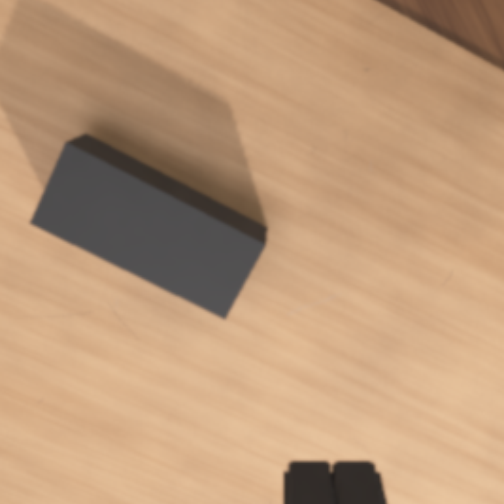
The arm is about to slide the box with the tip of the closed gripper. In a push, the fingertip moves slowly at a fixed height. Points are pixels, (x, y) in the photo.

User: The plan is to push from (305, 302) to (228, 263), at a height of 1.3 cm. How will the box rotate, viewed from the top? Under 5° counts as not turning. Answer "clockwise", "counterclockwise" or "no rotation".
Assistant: no rotation
